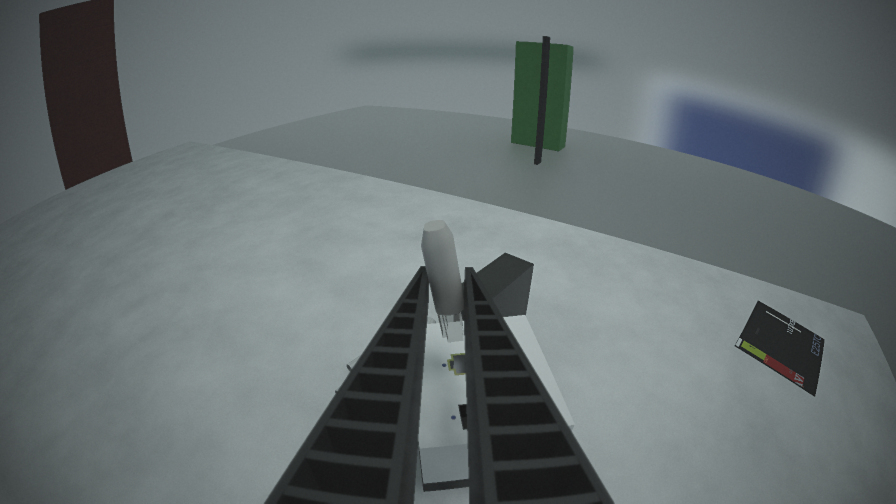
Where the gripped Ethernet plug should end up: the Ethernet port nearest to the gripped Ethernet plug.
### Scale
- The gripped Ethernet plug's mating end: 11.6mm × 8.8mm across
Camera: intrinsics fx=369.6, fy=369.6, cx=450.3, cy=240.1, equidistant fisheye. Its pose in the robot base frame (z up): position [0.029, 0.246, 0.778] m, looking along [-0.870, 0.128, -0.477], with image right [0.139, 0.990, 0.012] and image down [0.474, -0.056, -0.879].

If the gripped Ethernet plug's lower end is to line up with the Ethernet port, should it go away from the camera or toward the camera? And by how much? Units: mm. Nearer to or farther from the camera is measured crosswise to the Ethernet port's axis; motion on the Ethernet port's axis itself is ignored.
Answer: away, 4.0 mm
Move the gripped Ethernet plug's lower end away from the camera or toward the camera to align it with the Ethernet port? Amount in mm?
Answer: away, 4.0 mm
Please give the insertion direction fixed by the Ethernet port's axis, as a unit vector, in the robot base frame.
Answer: [0.00, 0.00, -1.00]
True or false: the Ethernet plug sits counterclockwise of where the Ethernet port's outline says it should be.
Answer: False.
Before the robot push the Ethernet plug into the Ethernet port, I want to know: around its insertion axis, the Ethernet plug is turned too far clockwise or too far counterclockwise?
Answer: Too far clockwise
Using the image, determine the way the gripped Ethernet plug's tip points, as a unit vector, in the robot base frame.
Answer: [0.06, 0.16, -0.98]
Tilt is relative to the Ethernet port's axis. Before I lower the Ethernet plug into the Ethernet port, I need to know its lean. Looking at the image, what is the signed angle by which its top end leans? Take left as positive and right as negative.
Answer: 10°
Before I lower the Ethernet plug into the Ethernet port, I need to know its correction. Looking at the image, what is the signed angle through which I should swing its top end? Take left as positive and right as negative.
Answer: -10°
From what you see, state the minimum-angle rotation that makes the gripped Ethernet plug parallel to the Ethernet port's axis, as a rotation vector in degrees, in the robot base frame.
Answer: [-9, 3, 0]
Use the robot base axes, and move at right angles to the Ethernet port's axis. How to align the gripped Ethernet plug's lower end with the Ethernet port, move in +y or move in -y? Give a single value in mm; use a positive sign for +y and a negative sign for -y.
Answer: +3.9
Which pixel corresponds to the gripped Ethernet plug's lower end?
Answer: x=455, y=332
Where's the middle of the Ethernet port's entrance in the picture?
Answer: x=461, y=363
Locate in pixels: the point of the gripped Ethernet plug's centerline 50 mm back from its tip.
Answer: x=434, y=226
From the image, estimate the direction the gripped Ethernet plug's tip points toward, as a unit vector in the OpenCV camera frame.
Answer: [0.16, 0.88, 0.44]
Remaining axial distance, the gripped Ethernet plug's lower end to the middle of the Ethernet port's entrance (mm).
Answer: 23.7 mm
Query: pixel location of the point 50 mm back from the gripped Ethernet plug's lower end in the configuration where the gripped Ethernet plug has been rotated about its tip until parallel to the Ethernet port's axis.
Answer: x=458, y=227
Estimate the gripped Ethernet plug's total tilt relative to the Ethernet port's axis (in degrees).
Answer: 10°
